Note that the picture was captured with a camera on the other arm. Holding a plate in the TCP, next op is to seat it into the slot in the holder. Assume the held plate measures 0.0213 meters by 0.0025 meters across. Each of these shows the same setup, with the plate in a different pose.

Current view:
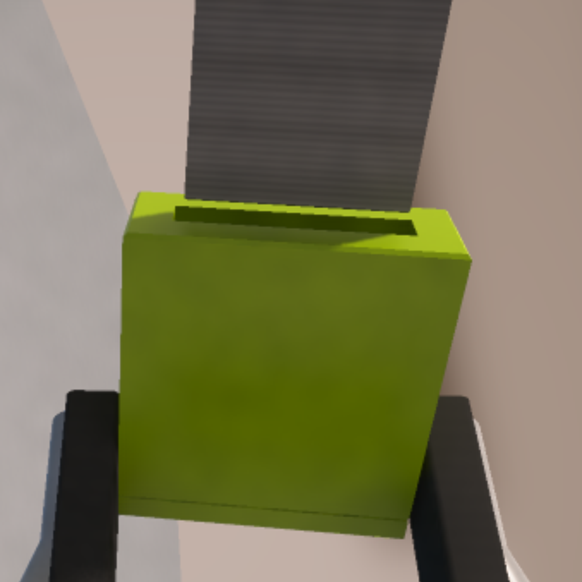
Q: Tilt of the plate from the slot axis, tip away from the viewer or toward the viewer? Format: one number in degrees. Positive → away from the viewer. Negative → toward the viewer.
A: 0.0
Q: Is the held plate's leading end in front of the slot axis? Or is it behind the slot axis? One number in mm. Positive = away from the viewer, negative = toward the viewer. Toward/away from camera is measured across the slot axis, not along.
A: 0.0
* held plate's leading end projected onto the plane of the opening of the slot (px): [293, 220]
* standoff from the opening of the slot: 1.7 mm

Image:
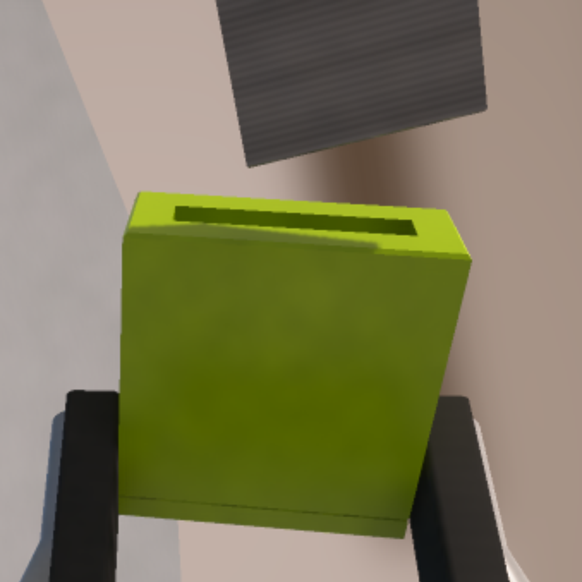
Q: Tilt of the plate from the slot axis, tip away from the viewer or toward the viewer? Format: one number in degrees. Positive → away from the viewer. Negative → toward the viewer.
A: -8.2
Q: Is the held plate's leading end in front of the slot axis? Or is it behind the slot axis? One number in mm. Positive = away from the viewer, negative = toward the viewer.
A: -0.1
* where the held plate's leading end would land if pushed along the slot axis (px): [348, 226]
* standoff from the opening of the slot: 8.1 mm

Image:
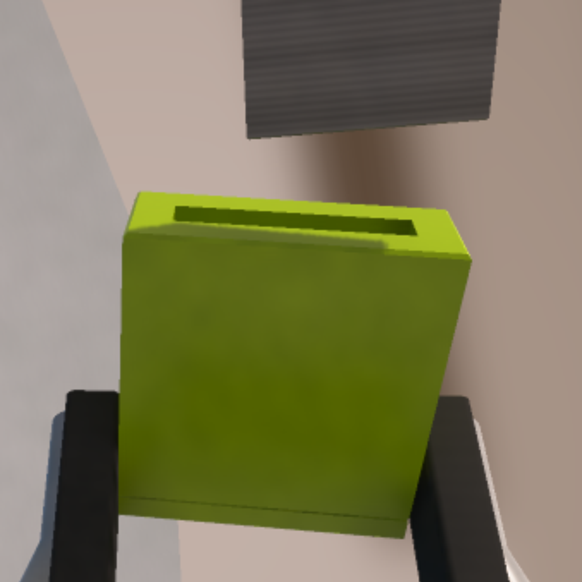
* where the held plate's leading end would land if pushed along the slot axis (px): [348, 223]
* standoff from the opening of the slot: 9.0 mm

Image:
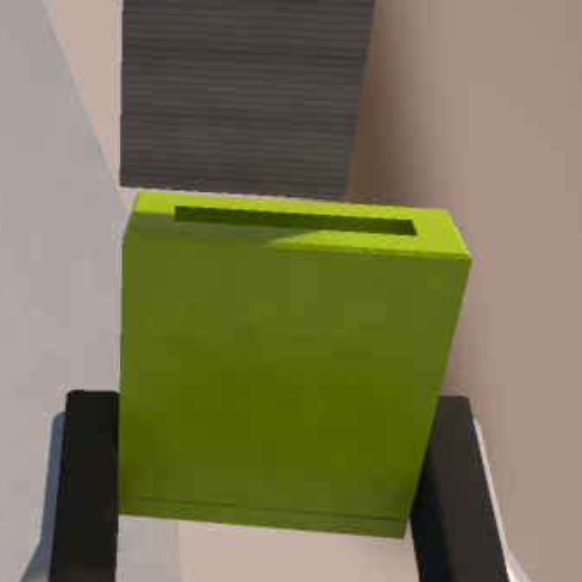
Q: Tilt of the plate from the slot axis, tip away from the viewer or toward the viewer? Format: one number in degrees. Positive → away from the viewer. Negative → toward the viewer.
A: 0.0
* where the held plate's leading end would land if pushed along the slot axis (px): [228, 216]
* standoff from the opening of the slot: 2.6 mm

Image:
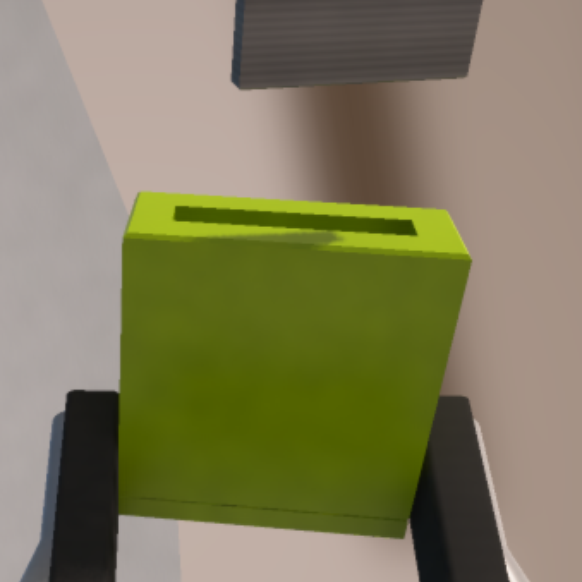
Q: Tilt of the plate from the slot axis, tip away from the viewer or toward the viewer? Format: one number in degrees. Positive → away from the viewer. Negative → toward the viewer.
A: 2.7
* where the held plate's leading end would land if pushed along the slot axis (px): [328, 222]
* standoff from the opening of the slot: 12.8 mm

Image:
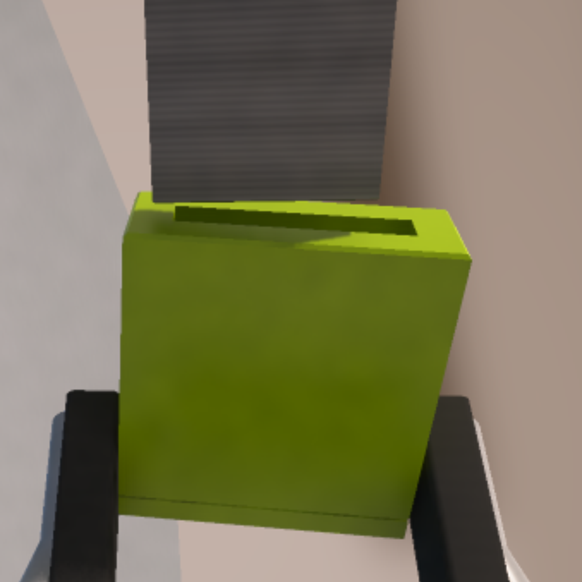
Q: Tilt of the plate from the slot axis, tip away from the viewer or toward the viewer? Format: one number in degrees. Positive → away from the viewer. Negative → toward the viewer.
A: -1.7
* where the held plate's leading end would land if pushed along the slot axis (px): [261, 219]
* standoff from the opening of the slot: 2.0 mm

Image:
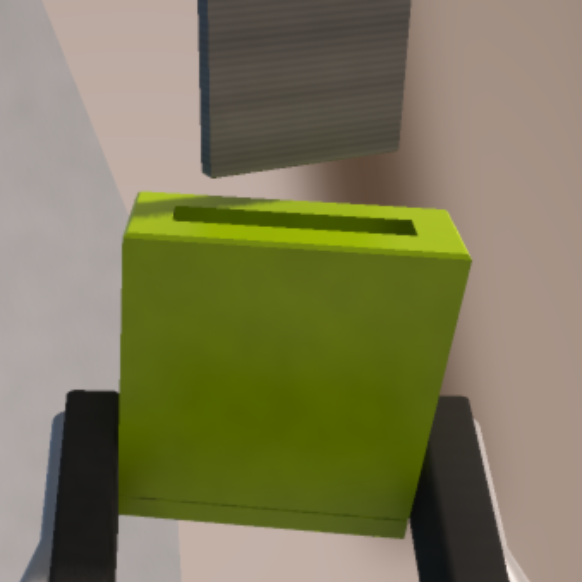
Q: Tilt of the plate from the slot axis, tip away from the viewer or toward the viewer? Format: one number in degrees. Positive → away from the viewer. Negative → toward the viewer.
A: -2.5
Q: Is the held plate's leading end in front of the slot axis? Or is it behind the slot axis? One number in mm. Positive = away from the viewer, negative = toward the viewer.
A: 9.3
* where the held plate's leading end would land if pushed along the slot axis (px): [298, 191]
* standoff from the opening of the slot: 2.9 mm

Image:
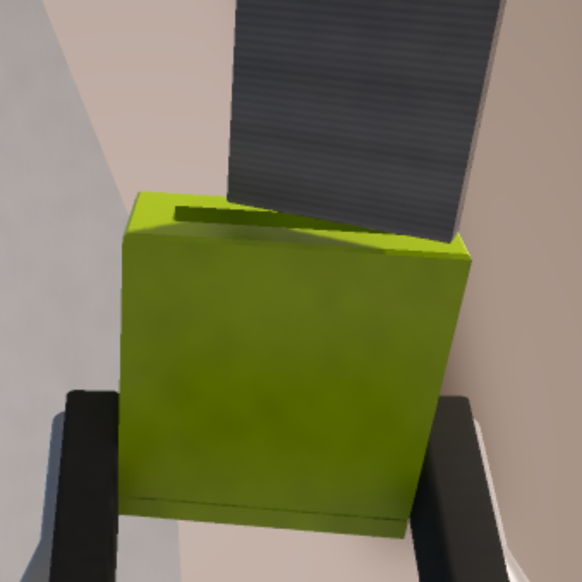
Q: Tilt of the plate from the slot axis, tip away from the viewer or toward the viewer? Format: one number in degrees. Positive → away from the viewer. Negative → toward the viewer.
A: 3.4
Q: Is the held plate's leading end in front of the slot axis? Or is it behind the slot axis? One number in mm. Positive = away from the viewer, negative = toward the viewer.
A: -3.5
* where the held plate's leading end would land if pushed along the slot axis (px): [334, 237]
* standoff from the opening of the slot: 1.8 mm
